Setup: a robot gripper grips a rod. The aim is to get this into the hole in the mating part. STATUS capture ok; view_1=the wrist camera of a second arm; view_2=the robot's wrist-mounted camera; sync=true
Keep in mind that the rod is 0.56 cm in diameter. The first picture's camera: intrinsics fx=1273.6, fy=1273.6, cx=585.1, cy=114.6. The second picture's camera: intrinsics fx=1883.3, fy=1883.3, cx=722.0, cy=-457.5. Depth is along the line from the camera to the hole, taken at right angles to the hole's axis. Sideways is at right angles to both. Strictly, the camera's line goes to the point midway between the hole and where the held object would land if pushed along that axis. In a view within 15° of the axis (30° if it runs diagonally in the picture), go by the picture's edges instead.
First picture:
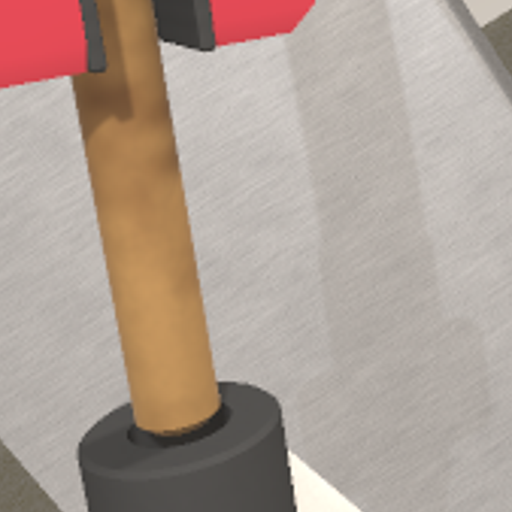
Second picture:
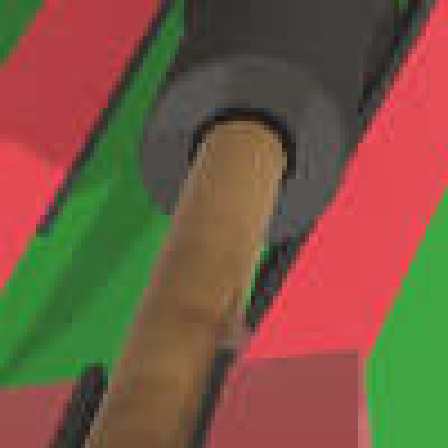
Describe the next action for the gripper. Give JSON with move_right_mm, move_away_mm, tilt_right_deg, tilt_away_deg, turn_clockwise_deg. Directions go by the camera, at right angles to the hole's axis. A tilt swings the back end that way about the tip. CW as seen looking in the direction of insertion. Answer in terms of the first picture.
{"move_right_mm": 0.0, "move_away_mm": 0.0, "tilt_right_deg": 0, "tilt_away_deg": 0, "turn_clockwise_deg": 0}
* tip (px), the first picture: (179, 421)
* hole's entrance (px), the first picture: (180, 423)
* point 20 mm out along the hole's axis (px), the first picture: (130, 144)
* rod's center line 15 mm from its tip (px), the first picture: (142, 214)
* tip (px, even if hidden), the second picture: (242, 155)
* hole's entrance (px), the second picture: (243, 154)
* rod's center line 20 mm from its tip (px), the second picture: (186, 323)
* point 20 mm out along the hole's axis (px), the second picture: (187, 322)
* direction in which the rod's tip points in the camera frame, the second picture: [-0.10, -0.14, 0.98]
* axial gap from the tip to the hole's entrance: 0 mm
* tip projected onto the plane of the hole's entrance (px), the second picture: (243, 154)
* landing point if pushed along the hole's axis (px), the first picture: (180, 423)
